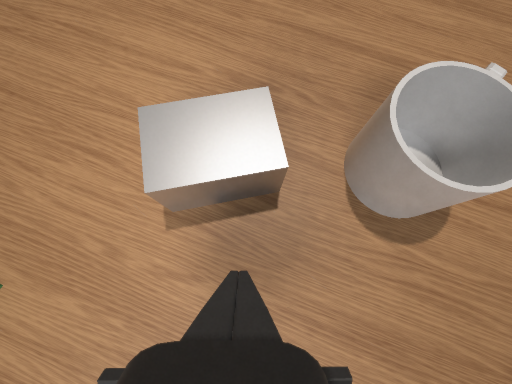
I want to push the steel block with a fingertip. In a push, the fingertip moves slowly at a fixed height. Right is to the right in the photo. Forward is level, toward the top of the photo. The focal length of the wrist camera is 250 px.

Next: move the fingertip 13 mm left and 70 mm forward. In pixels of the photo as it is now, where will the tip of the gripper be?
(224, 183)

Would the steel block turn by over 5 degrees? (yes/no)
no

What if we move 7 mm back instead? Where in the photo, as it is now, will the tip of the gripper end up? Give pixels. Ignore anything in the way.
(238, 285)
